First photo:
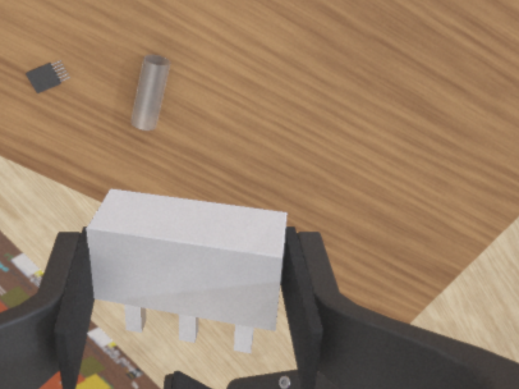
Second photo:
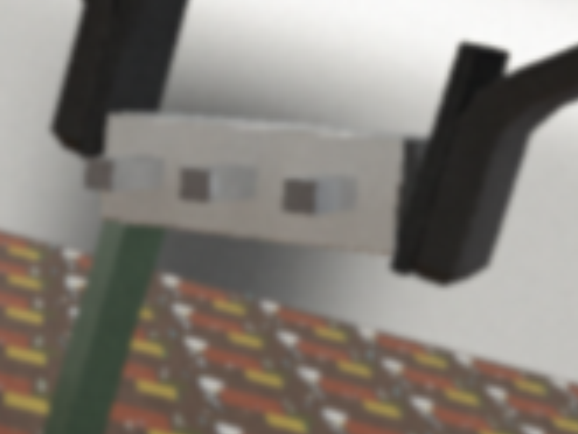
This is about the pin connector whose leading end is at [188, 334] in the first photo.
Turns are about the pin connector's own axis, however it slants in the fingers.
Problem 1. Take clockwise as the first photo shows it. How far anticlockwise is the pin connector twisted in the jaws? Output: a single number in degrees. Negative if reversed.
-13
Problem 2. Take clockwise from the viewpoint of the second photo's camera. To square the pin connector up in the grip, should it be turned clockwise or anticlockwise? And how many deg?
clockwise, 13°
